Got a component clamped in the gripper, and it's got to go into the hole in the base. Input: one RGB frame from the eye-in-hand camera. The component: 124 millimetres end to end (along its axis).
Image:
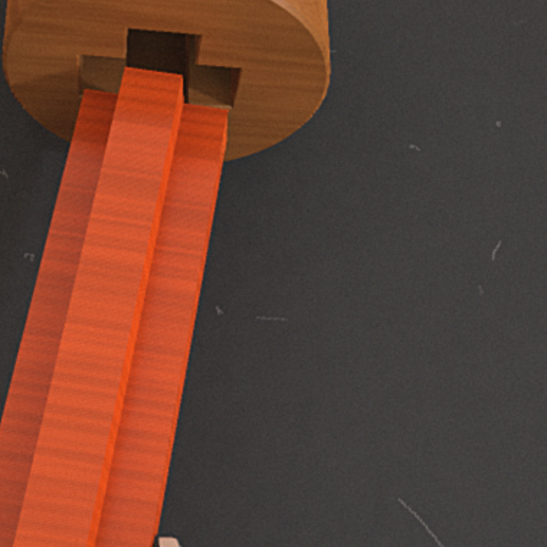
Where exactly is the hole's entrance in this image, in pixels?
(158, 83)
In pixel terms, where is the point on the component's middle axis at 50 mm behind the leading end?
(111, 332)
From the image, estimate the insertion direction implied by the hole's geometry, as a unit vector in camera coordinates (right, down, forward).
[-0.01, -0.94, 0.34]
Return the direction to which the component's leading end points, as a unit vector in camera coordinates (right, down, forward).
[0.14, -0.92, 0.36]
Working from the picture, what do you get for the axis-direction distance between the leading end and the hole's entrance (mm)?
4.3 mm
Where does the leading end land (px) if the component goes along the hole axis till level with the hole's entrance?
(157, 98)
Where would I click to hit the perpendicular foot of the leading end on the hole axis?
(158, 100)
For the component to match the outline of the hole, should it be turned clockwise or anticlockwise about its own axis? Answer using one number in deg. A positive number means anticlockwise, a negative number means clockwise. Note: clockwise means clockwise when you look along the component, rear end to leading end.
-6.4
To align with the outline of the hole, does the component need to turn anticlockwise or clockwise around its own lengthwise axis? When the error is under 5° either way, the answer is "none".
Clockwise
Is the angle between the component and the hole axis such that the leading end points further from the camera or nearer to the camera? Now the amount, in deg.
Further, 0.6°
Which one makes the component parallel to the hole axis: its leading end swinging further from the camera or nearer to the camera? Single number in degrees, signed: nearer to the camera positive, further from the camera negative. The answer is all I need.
0.6
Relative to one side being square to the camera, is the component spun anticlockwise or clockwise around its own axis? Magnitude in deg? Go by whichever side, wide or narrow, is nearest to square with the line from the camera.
Anticlockwise, 9.7°
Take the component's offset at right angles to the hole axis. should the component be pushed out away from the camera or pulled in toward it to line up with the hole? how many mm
pulled in toward the camera, 5.3 mm
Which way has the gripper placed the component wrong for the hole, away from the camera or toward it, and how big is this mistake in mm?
Away from the camera, 5.3 mm.
